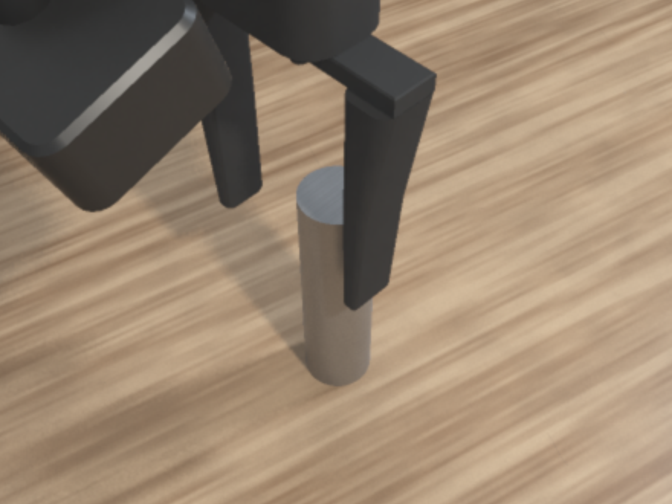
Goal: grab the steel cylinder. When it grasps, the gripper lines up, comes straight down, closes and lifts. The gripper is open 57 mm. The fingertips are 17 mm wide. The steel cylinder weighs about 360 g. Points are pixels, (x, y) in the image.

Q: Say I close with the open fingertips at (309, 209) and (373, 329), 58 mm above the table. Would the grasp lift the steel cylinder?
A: Yes.
